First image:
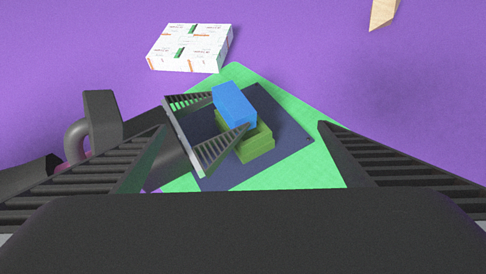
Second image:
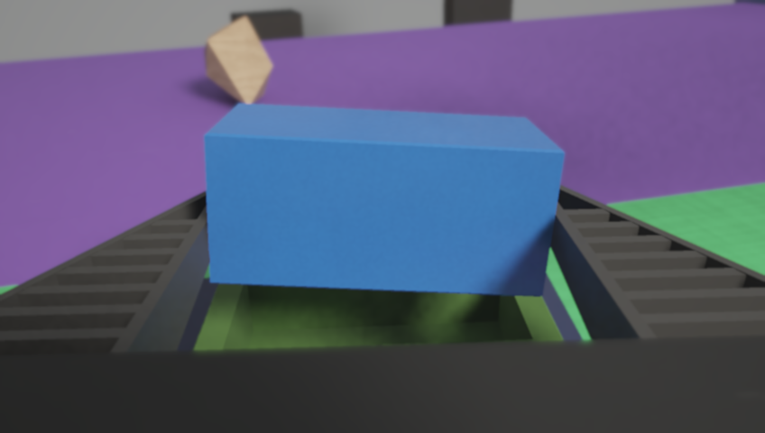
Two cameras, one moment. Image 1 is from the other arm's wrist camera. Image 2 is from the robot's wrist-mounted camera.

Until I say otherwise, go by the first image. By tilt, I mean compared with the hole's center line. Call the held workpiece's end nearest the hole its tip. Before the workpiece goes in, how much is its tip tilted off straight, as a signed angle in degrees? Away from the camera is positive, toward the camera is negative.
+3°
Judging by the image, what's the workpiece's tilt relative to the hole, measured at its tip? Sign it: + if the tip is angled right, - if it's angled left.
-5°
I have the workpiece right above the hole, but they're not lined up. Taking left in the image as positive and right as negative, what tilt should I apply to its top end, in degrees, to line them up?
5°
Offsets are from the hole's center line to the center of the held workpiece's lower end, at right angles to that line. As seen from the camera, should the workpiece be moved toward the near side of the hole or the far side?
far
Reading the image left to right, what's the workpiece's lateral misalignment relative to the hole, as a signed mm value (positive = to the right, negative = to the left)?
-7.4 mm
